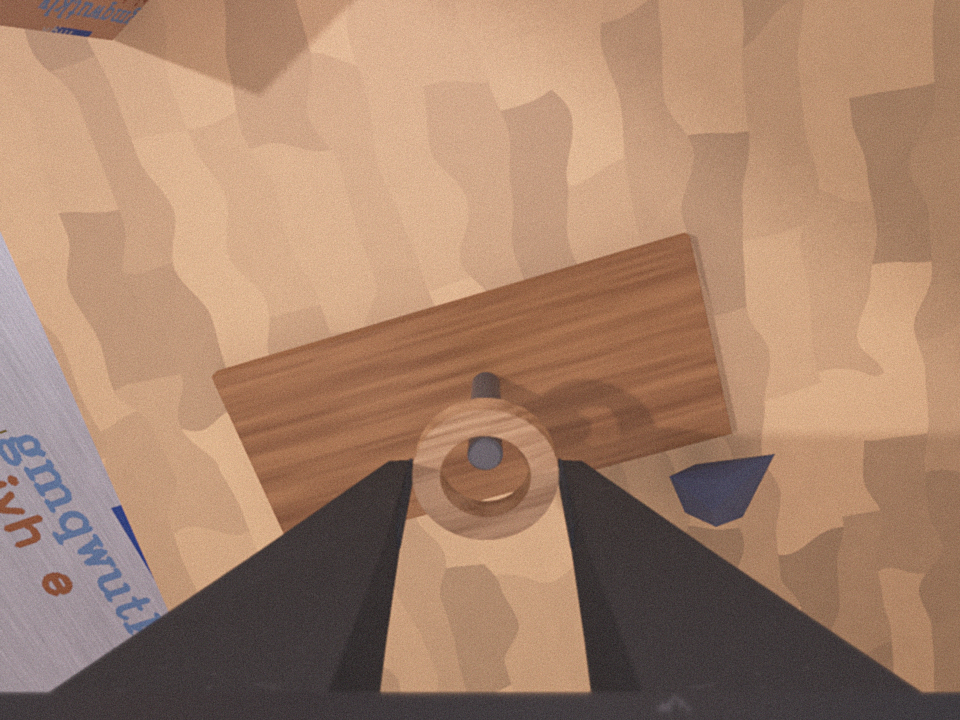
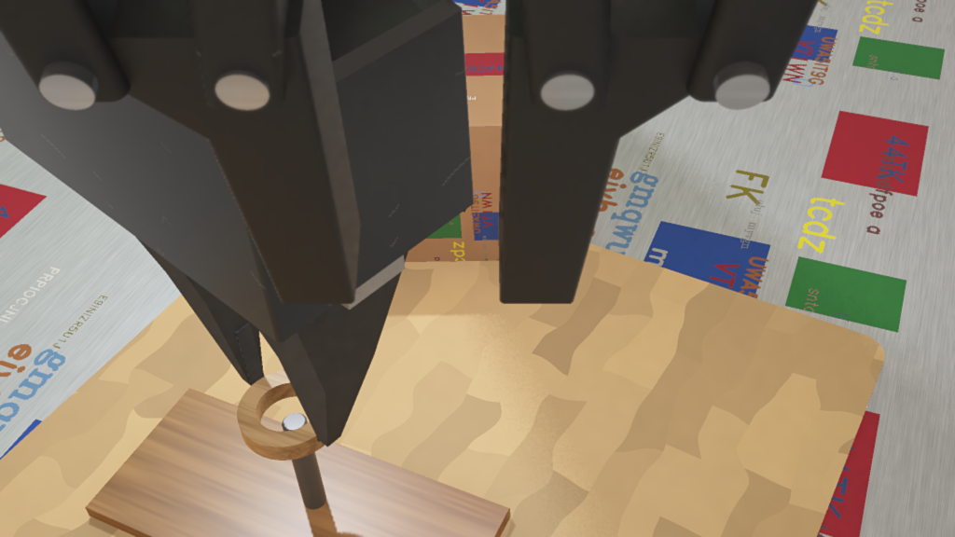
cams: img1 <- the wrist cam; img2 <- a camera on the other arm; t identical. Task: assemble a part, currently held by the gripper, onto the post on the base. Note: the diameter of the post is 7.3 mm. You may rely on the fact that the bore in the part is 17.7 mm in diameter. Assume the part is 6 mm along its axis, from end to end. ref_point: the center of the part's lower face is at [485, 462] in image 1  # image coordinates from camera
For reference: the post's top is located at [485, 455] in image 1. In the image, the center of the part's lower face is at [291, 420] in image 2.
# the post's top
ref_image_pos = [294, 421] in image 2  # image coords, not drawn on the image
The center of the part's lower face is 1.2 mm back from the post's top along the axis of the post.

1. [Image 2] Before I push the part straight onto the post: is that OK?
Yes. It's lined up and straight, so slide it straight on.
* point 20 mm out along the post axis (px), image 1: [484, 507]
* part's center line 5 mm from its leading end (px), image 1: [485, 474]
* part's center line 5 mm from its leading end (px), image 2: [288, 409]
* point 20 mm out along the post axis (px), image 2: [281, 374]
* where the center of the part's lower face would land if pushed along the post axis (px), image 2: [292, 423]
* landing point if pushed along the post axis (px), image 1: [485, 459]
